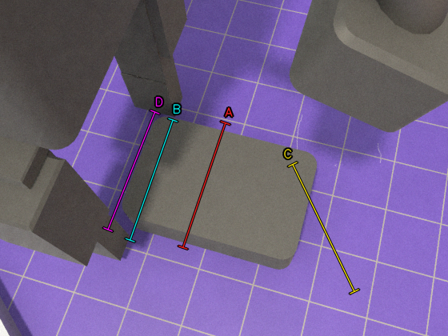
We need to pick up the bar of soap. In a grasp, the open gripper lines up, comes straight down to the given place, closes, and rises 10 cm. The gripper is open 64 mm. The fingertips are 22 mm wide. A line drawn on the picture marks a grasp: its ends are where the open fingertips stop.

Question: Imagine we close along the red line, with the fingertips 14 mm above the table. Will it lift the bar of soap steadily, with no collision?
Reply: Yes.
